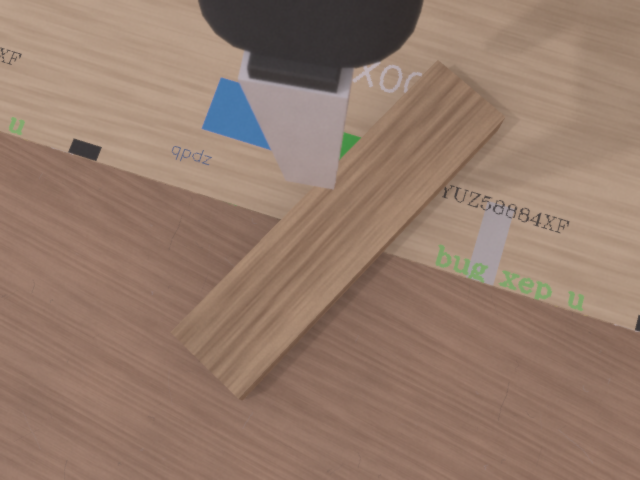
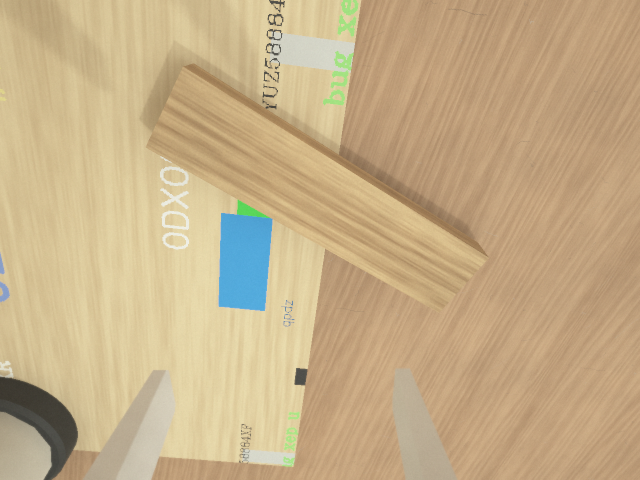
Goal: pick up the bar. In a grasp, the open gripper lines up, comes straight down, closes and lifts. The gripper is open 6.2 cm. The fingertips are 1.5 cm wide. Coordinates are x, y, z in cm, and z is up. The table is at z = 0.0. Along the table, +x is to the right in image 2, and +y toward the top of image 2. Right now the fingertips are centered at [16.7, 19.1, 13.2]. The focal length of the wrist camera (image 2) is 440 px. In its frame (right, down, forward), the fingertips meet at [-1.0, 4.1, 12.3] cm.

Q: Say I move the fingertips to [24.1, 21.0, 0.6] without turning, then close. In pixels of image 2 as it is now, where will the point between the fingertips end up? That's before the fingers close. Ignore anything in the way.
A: [441, 180]

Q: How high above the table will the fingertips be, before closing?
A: 0.6 cm

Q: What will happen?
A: A finger hits the bar on the way in.

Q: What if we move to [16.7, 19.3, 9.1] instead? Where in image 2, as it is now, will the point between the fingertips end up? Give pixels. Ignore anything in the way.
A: [290, 299]

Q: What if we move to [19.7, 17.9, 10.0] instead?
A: [372, 346]
